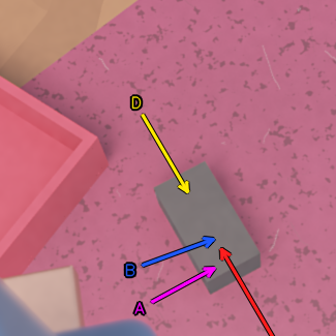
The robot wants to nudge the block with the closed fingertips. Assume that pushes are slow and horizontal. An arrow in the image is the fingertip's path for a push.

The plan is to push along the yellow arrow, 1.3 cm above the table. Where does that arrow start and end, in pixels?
From (142, 115) to (187, 191)

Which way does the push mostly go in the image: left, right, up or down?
down

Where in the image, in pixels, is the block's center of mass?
(207, 227)

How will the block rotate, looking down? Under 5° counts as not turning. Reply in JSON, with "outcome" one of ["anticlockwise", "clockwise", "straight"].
{"outcome": "straight"}
